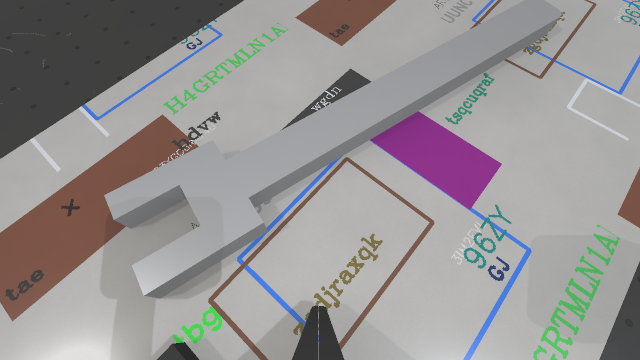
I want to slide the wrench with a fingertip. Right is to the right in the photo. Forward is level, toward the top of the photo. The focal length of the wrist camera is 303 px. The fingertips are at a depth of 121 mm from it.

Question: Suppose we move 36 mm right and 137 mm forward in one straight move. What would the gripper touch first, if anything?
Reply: The wrench
